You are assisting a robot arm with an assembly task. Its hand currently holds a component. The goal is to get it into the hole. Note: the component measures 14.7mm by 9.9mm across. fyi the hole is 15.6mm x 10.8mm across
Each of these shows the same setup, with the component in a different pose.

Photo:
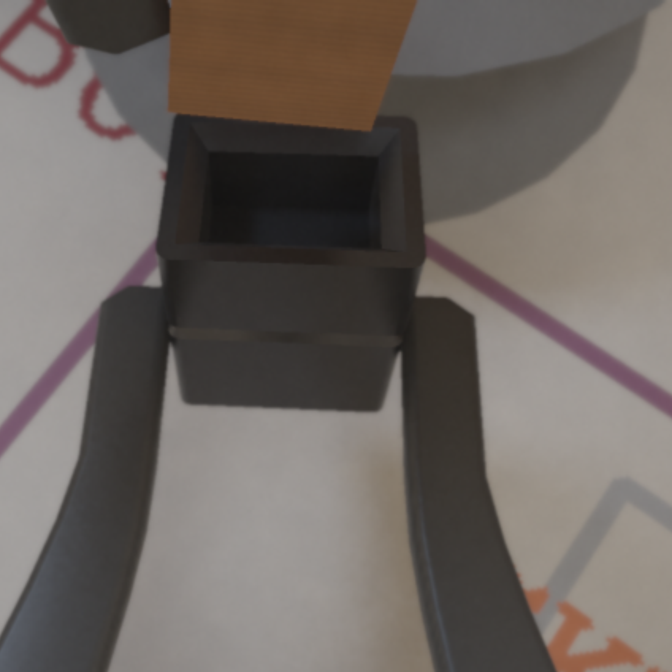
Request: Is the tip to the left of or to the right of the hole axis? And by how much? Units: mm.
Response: left, 2.1 mm
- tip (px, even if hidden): (269, 75)
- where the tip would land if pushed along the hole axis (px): (267, 183)
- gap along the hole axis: 11.3 mm

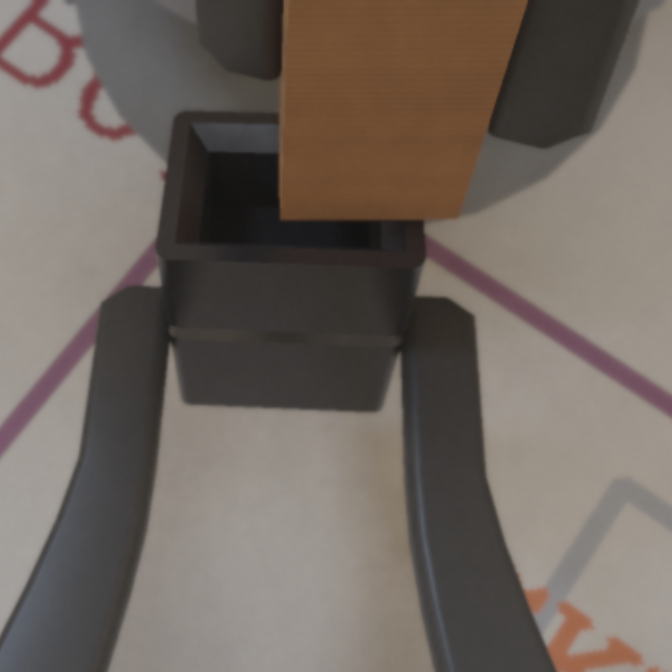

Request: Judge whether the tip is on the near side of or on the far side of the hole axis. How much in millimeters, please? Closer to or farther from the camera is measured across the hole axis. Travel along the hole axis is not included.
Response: far side, 1.0 mm

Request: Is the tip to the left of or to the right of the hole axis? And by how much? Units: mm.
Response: right, 6.2 mm
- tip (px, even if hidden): (364, 179)
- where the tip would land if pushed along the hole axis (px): (364, 181)
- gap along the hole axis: 0.2 mm
